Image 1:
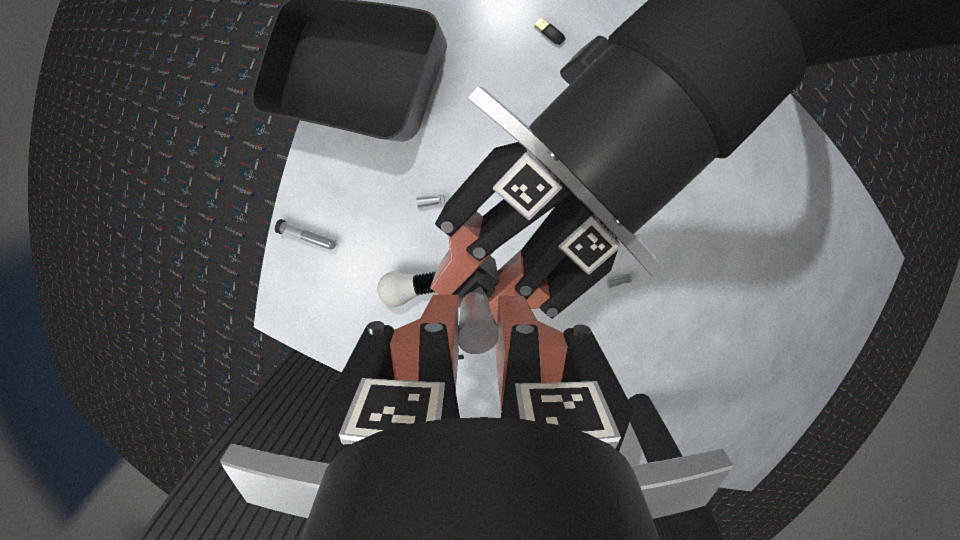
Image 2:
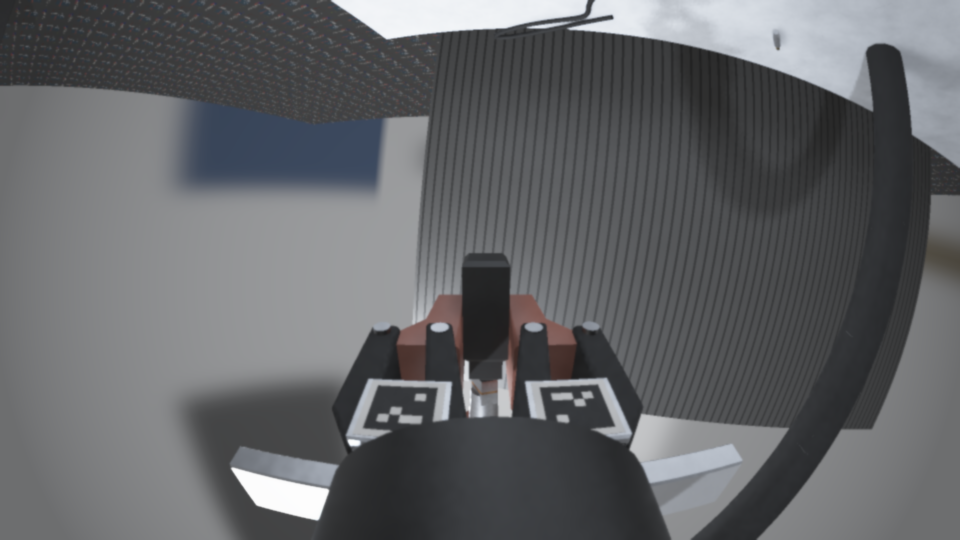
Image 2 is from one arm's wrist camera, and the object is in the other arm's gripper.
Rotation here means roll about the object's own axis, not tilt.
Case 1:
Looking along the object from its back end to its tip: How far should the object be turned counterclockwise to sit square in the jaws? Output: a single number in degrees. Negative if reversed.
-31.1
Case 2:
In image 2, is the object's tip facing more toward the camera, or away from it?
Toward
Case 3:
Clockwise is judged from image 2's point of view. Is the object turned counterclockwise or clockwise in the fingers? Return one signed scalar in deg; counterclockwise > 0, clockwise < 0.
-31.1
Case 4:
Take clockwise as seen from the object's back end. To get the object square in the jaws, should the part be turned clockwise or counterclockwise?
Clockwise
